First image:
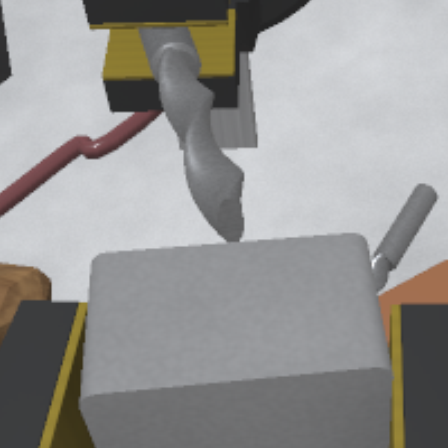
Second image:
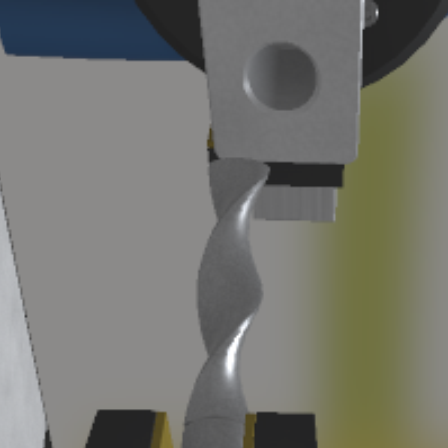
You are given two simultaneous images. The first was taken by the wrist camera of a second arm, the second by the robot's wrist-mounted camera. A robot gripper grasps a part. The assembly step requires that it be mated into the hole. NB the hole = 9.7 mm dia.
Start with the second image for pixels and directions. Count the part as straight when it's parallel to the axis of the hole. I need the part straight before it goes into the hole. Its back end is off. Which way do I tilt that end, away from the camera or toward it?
Toward the camera.
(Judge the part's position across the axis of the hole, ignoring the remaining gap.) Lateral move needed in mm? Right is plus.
4.5 mm
